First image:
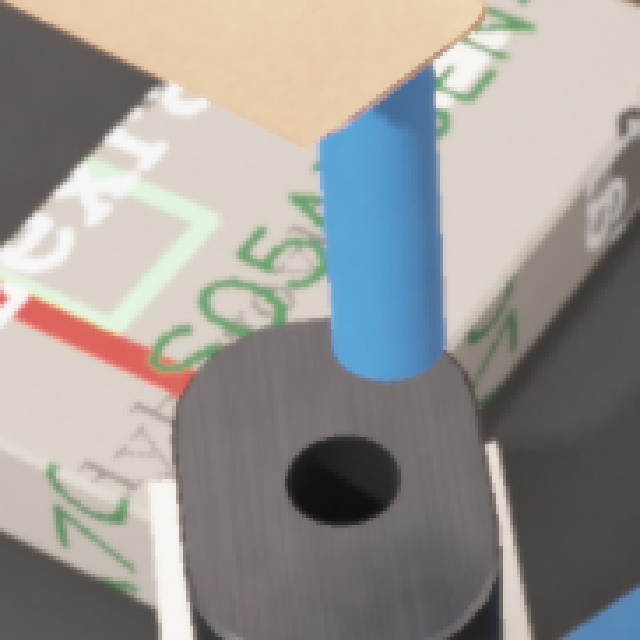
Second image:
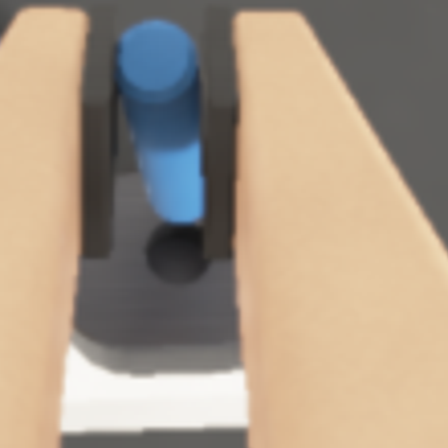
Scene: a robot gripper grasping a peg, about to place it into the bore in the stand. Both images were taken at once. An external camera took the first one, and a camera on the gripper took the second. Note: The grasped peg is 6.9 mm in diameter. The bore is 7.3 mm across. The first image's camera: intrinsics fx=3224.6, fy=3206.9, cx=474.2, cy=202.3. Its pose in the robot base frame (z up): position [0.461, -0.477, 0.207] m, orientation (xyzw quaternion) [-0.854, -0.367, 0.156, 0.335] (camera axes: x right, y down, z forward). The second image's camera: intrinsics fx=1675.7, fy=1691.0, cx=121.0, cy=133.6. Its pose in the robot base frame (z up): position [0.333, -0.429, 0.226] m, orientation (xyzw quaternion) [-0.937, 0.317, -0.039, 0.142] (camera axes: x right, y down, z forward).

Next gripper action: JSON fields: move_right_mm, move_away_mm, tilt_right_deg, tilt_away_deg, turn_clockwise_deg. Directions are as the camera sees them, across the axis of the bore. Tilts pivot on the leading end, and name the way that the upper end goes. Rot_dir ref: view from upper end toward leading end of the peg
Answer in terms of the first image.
{"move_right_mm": -3.5, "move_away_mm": 0.0, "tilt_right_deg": 0, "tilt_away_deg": -4, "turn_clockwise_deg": 0}
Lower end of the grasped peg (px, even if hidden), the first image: (390, 348)
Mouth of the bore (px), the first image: (343, 480)
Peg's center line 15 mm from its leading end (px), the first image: (379, 164)
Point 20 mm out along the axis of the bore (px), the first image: (326, 268)
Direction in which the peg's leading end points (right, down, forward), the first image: [0.02, 0.74, 0.68]
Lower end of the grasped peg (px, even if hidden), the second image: (181, 191)
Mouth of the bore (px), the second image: (178, 251)
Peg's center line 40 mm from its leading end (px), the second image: (154, 59)
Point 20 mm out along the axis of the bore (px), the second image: (182, 205)
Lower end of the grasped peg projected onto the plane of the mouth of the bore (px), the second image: (179, 220)
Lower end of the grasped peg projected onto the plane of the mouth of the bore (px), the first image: (397, 476)
